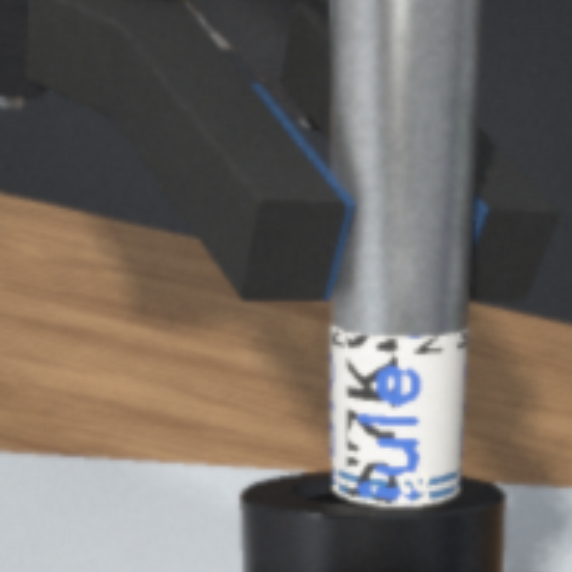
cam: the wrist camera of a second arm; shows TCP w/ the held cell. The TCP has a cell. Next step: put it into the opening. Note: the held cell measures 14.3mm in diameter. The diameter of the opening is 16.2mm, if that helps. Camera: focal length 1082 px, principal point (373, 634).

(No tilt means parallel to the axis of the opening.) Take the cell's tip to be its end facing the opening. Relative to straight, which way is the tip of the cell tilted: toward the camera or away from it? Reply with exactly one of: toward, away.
away
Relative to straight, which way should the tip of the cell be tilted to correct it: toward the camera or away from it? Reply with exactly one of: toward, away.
toward
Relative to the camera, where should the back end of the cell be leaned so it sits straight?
Away from the camera
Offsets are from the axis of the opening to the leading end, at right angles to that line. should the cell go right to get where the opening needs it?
no
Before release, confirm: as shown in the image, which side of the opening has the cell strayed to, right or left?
Right
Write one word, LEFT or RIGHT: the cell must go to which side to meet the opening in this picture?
LEFT
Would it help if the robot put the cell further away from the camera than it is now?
Yes
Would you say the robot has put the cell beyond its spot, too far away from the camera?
No
